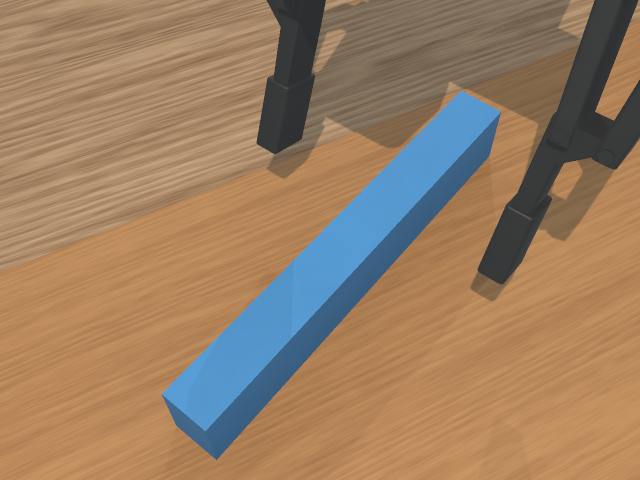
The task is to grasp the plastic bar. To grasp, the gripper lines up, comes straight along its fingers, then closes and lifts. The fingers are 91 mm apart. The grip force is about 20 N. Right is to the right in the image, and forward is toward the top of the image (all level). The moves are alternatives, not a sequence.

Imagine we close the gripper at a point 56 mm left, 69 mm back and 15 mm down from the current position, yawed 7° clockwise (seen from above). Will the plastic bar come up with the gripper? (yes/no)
yes

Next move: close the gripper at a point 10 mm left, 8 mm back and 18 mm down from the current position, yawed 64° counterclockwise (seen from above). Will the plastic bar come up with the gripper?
No

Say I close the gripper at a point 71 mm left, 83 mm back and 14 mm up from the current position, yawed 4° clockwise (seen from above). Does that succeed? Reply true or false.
false

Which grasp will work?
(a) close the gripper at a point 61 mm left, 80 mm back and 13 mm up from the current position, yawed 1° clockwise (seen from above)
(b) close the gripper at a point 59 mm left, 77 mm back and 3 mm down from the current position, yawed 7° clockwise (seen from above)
(b)

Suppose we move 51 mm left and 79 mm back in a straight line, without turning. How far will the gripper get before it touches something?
All the way

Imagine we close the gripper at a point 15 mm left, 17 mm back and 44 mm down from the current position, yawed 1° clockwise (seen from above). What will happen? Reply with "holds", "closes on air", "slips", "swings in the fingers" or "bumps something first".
bumps something first

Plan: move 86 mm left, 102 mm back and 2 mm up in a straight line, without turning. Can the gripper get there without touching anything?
Yes.

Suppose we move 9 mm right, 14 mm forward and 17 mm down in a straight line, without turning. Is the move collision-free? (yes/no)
yes
